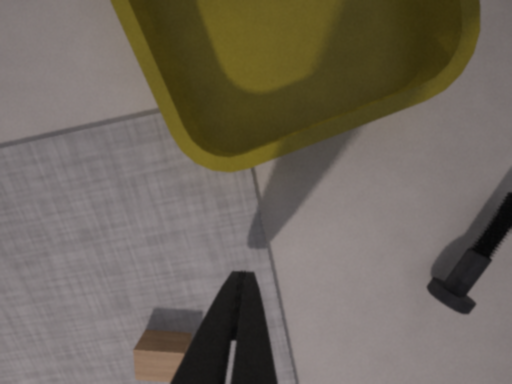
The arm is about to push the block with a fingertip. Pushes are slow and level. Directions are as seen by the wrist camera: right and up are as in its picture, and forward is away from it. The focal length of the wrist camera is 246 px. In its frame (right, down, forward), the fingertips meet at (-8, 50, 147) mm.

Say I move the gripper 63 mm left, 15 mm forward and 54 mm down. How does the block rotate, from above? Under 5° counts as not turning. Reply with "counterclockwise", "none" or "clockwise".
counterclockwise

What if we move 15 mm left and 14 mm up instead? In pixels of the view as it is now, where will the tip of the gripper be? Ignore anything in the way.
(218, 252)

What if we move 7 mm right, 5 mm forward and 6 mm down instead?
(255, 281)
